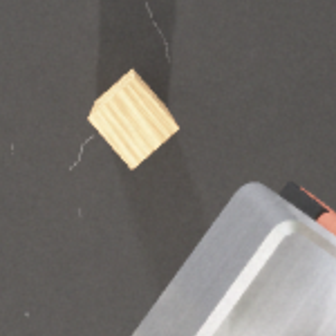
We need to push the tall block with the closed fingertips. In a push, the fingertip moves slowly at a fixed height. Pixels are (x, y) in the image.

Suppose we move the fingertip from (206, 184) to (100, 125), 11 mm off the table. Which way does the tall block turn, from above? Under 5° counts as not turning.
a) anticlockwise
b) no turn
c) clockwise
c

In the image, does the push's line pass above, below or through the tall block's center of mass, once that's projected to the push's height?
Below it

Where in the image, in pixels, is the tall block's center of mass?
(132, 113)
